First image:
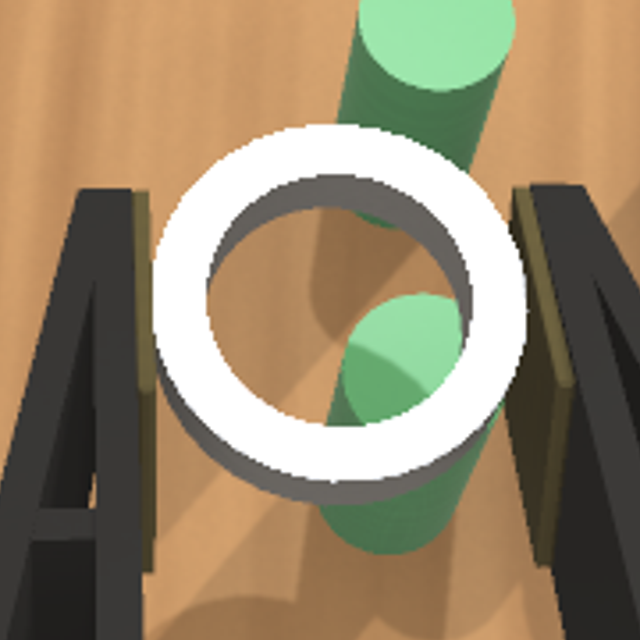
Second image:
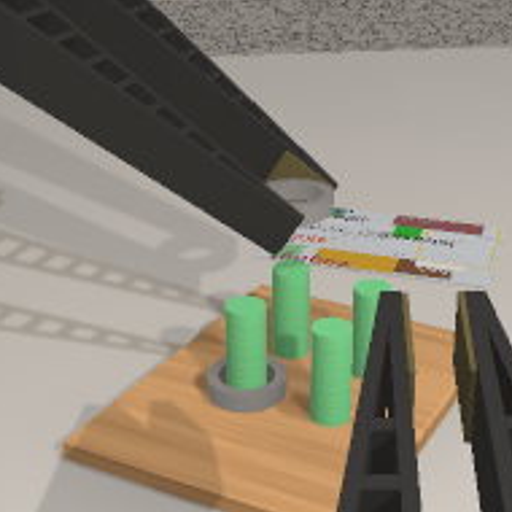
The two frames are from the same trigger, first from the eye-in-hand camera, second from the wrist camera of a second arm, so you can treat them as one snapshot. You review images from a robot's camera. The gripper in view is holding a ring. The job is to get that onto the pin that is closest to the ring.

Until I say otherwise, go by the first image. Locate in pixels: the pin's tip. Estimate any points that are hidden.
[425, 372]
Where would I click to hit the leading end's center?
[331, 329]
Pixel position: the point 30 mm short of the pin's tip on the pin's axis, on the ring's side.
[483, 207]
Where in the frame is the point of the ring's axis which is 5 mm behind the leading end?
[338, 302]
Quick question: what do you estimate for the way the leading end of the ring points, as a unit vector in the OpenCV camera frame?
[-0.02, 0.41, 0.91]
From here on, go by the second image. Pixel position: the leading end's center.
[295, 210]
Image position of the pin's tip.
[291, 268]
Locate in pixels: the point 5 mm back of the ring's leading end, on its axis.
[295, 194]
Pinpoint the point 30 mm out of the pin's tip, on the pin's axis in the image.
[291, 170]
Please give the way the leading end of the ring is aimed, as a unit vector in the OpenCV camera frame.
[-0.04, 0.91, 0.42]
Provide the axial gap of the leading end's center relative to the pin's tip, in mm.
14.9 mm
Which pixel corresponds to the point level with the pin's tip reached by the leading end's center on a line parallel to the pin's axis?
[295, 257]
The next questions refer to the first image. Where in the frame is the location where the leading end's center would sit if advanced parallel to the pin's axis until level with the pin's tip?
[314, 402]
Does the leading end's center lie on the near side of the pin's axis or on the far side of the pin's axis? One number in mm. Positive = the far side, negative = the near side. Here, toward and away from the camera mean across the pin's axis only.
-4.2
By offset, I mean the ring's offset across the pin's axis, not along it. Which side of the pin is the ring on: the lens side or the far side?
the lens side
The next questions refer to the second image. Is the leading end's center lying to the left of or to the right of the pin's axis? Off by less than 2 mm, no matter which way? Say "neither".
neither
